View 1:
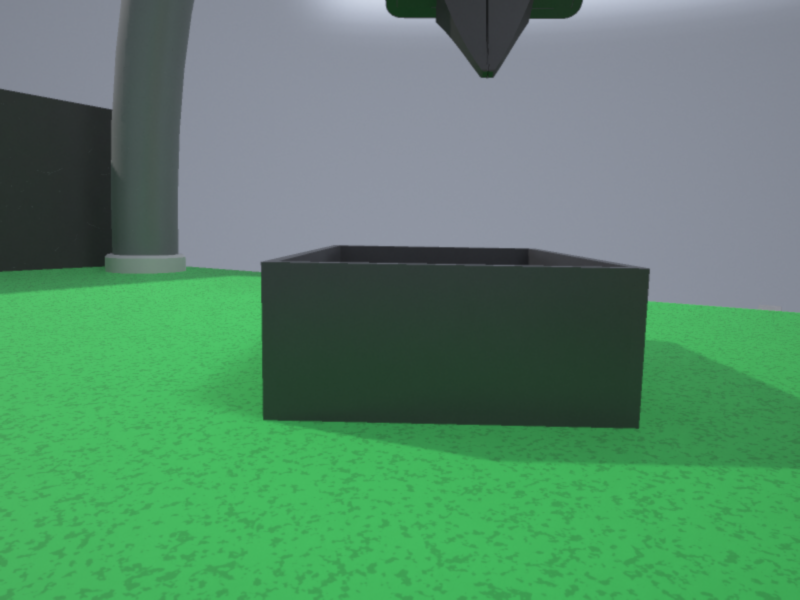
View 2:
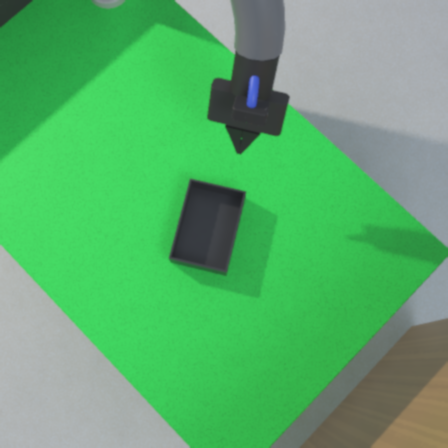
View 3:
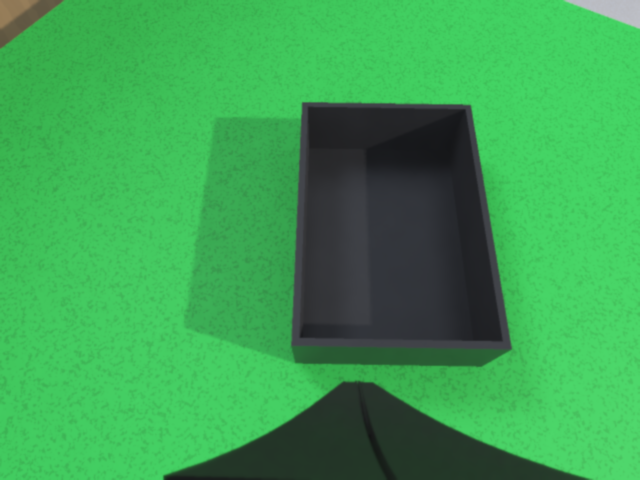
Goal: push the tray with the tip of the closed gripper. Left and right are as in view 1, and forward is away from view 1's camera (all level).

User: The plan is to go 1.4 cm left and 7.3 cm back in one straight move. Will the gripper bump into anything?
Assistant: No
